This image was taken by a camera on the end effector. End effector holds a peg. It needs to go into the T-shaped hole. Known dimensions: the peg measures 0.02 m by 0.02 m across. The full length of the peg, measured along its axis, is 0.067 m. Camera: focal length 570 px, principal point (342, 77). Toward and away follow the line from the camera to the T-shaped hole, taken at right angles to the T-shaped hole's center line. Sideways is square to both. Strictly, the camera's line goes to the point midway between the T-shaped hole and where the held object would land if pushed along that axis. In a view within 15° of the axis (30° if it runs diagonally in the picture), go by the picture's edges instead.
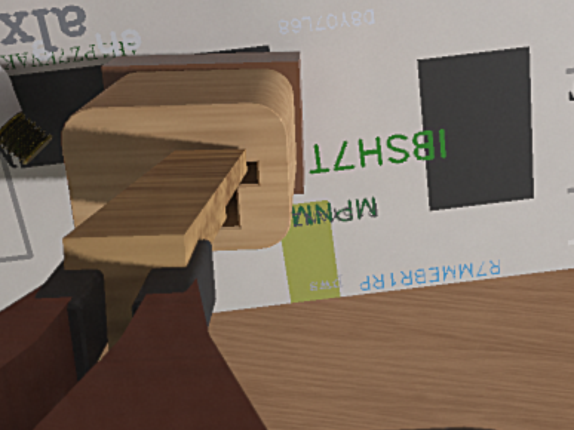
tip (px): (211, 184)
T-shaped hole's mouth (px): (223, 196)
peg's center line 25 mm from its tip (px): (190, 212)
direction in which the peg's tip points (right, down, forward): [-0.02, -0.09, 1.00]
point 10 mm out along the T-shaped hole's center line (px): (217, 212)
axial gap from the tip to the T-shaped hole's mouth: 3.6 mm
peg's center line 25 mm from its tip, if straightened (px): (193, 229)
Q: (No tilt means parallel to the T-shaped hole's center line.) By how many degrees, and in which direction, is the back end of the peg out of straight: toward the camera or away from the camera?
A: 8°, toward the camera
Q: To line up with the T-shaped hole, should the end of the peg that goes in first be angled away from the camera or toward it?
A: toward
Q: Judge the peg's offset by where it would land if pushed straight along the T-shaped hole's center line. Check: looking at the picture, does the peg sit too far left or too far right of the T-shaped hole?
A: Too far left
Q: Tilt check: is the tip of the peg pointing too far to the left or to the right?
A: right
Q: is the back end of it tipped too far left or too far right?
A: left
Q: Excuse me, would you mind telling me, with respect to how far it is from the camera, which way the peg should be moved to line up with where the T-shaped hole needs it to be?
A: Farther from the camera
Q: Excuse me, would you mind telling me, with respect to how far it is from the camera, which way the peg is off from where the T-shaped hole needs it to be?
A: Too near the camera
